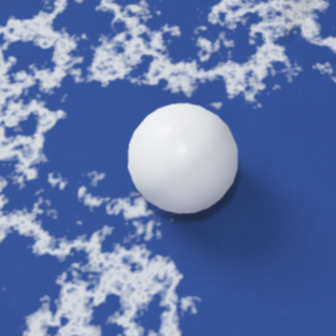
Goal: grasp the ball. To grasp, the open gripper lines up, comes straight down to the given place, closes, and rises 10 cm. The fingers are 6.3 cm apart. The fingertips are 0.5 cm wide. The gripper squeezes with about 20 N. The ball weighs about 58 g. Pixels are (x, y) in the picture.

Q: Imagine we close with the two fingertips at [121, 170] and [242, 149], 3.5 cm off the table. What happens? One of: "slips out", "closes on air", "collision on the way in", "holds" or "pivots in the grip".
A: holds
